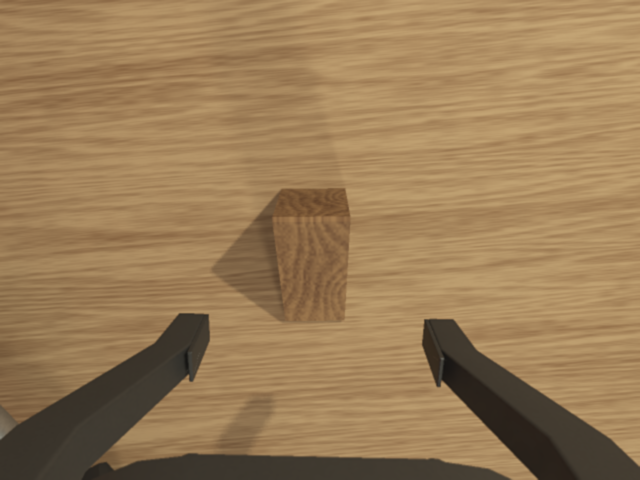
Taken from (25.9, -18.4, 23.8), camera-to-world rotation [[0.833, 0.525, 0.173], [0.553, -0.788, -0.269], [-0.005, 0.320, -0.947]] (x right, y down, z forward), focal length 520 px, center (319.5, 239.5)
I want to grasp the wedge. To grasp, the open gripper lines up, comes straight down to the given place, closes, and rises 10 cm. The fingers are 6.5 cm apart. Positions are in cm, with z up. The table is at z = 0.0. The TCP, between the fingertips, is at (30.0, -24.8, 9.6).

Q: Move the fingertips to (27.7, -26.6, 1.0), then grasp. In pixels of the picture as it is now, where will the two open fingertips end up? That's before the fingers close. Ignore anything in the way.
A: (184, 241) and (325, 244)

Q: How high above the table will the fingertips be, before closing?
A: 1.0 cm

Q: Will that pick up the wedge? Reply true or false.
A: false

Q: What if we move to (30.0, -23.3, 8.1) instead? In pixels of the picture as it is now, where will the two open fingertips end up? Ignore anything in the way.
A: (243, 269) and (443, 273)

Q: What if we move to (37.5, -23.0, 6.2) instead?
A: (421, 344) and (591, 348)
